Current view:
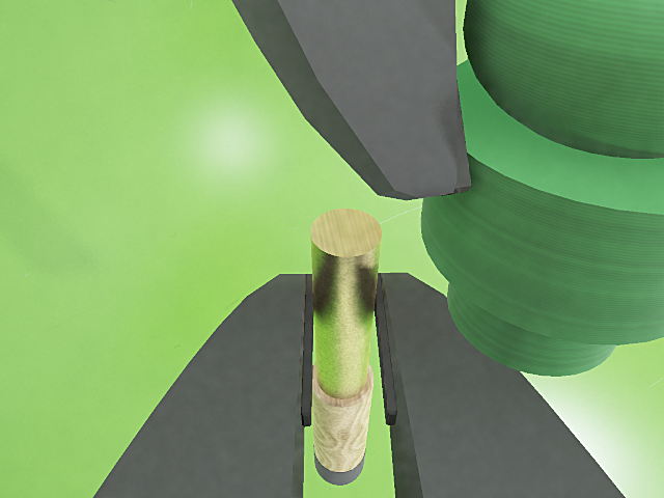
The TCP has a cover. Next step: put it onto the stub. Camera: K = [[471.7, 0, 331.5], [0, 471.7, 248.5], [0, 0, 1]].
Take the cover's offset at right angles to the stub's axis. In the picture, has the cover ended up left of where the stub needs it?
No
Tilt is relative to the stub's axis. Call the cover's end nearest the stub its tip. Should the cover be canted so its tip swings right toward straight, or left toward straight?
Left
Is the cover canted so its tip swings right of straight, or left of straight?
Right
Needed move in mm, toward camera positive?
-10.9 mm
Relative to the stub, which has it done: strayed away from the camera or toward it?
toward
